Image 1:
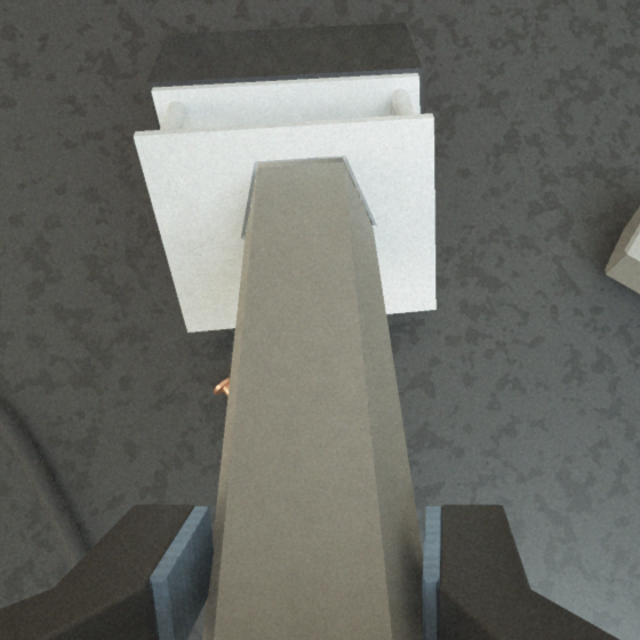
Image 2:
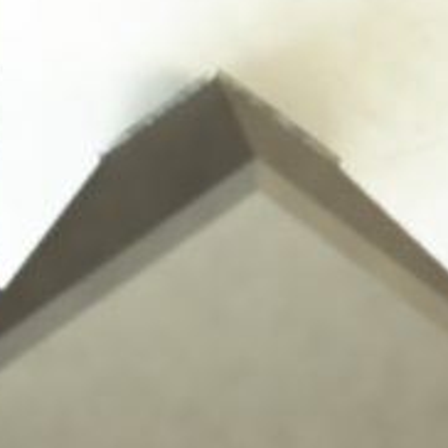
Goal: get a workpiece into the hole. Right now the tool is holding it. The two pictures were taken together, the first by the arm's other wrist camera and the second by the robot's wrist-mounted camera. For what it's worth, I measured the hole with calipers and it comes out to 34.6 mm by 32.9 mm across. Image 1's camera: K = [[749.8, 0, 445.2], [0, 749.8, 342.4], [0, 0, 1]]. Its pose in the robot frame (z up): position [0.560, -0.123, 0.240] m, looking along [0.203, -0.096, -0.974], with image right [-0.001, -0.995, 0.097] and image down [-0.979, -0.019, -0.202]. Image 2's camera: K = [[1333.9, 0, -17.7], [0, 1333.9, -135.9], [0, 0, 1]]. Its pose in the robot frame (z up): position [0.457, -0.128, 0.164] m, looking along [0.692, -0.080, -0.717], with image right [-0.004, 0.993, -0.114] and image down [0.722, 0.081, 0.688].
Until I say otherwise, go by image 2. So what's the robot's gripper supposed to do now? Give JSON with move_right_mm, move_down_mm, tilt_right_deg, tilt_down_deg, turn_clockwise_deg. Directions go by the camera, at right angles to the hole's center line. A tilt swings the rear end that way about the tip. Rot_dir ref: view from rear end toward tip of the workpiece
{"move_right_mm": 0.0, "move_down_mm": 0.0, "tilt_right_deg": 0, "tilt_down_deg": 0, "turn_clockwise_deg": 0}
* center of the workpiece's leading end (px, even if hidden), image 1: (307, 213)
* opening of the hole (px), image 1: (307, 213)
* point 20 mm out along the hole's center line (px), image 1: (308, 253)
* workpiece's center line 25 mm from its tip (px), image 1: (308, 264)
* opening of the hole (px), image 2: (217, 194)
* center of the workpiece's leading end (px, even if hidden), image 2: (217, 195)
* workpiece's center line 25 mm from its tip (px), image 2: (220, 217)
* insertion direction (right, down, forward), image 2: [0.16, 0.12, 0.98]
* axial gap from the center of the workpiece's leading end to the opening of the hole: 0.0 cm
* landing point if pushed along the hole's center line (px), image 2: (217, 194)
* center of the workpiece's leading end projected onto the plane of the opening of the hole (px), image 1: (307, 213)
